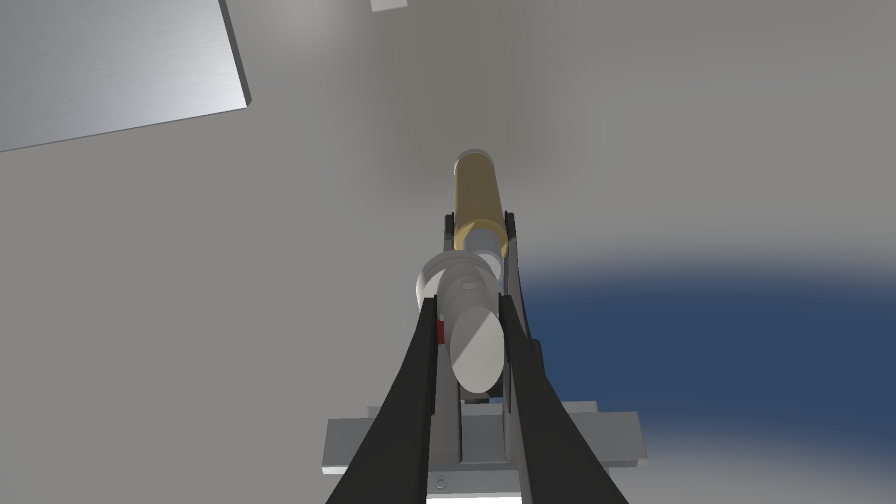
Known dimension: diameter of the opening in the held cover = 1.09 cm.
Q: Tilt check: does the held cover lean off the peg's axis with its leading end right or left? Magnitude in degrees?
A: Left, 7 deg
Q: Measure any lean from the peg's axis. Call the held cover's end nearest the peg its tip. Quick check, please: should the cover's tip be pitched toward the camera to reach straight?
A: Yes
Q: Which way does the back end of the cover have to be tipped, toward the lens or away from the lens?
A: Away from the lens
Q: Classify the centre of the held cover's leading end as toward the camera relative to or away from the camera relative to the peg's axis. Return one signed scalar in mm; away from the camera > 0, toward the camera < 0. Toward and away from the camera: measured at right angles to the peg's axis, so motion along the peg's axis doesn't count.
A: 0.2
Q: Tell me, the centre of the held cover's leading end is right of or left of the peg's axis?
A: Left
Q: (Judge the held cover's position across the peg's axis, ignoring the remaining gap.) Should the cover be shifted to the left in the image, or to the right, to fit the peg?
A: It should be shifted to the right.
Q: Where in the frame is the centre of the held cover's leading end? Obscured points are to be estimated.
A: [456, 287]
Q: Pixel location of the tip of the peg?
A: [483, 270]
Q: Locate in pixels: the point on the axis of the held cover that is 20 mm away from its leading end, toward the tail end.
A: [466, 318]
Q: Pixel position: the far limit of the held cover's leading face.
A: [458, 324]
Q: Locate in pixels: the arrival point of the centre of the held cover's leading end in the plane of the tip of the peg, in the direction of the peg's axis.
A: [456, 272]
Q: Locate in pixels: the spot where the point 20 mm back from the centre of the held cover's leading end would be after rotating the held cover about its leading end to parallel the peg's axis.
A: [455, 323]
